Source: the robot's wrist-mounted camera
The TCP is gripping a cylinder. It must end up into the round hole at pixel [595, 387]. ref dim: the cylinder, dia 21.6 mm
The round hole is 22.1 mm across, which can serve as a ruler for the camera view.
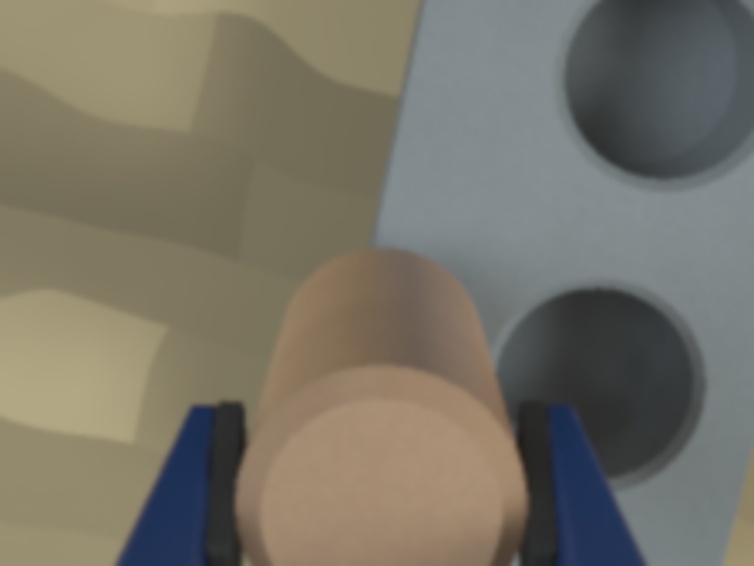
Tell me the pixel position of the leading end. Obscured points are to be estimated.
(381, 342)

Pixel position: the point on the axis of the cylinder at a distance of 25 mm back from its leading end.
(381, 401)

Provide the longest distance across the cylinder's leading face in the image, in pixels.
162 px

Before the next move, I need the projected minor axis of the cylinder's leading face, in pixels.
158 px

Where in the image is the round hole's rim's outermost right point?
(695, 387)

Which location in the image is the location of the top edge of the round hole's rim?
(597, 289)

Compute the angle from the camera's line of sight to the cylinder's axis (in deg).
13 deg

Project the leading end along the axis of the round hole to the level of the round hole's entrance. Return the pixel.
(381, 339)

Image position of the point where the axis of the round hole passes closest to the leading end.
(597, 391)

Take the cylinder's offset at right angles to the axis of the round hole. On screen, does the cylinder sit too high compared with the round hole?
Yes

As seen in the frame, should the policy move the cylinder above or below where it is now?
Below

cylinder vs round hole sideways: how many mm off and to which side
23 mm, left

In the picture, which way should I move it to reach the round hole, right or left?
right
